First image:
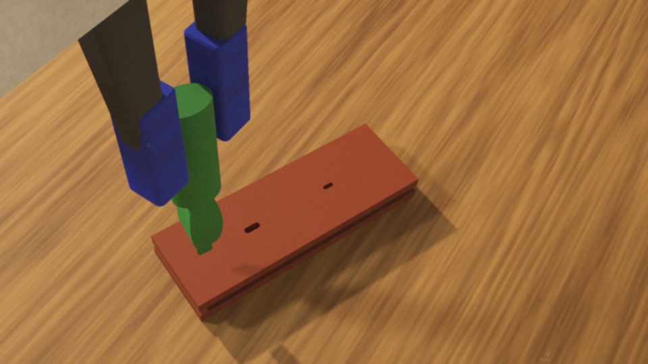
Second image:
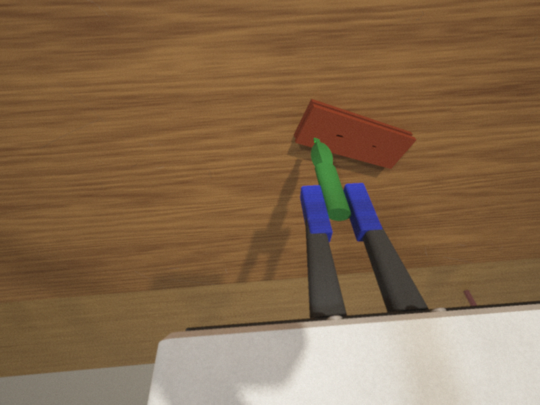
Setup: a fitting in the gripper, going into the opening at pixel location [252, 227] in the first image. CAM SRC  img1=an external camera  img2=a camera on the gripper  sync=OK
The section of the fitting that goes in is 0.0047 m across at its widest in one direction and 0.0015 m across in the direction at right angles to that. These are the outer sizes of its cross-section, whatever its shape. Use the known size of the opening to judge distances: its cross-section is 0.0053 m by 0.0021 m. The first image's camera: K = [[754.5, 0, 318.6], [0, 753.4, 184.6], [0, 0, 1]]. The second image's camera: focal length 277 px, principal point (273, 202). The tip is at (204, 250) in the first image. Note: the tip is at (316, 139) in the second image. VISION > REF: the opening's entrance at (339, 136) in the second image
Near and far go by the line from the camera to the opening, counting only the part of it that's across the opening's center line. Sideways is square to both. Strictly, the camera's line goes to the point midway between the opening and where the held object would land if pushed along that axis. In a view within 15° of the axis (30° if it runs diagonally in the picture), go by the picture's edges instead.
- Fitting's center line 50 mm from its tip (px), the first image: (188, 139)
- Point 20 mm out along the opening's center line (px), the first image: (250, 189)
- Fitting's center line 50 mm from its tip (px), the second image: (333, 195)
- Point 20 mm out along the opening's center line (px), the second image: (347, 155)
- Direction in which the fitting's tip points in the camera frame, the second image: [-0.07, -0.74, 0.66]
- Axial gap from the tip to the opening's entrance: 7 mm
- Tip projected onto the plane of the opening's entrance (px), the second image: (314, 133)
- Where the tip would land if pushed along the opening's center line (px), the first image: (206, 262)
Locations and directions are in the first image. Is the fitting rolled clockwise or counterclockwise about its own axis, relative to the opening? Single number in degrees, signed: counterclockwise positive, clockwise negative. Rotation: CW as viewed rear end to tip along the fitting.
-4
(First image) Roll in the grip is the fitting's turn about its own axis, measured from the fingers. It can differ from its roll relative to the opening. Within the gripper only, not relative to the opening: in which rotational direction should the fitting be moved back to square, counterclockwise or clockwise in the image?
Counterclockwise
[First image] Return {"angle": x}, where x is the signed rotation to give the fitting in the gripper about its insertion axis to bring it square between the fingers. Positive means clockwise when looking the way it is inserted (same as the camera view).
{"angle": -24}
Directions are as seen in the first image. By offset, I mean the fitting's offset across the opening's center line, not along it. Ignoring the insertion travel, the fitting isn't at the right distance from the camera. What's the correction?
Move it farther from the camera.
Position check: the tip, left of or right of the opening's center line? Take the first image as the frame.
Left
